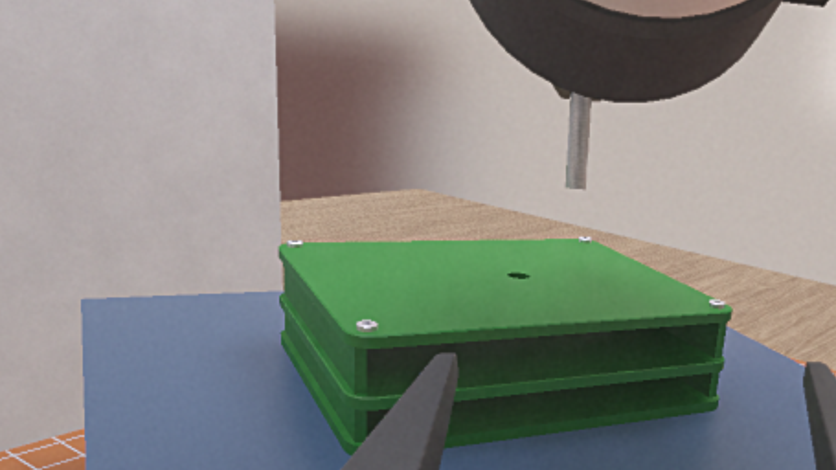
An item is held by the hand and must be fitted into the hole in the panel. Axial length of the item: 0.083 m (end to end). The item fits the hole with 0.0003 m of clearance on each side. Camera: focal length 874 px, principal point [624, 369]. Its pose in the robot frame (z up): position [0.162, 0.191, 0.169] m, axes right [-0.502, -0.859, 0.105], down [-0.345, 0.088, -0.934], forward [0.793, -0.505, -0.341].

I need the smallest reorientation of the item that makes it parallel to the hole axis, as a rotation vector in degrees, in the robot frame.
[-2, -7, 0]
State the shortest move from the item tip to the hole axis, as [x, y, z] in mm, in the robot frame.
[2.0, 16.9, 0.0]
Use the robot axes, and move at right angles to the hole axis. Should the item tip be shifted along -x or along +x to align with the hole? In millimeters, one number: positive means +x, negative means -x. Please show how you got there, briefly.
Move right ≈ -16.0 mm, along [-0.44, -0.90, 0.00]
Move farther from the camera ≈ -5.8 mm, along [0.90, -0.44, 0.00]
x: -16.0 × -0.44 + -5.8 × 0.9 = 1.8 mm
Final answer: 1.8
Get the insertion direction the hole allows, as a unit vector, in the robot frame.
[0.00, 0.00, -1.00]
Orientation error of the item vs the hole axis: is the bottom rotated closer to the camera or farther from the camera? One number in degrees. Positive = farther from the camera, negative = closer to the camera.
-7
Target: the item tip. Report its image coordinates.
[575, 188]
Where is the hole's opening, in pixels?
[518, 275]
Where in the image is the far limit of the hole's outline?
[519, 272]
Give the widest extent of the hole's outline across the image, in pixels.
23
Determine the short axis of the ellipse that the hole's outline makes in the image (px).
6
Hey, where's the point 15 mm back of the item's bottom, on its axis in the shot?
[578, 140]
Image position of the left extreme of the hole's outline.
[507, 274]
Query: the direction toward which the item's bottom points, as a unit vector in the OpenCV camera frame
[-0.07, 0.97, 0.23]
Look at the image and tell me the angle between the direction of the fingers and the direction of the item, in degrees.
71
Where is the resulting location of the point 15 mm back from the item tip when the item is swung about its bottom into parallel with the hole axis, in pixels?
[579, 140]
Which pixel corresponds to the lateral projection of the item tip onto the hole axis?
[524, 186]
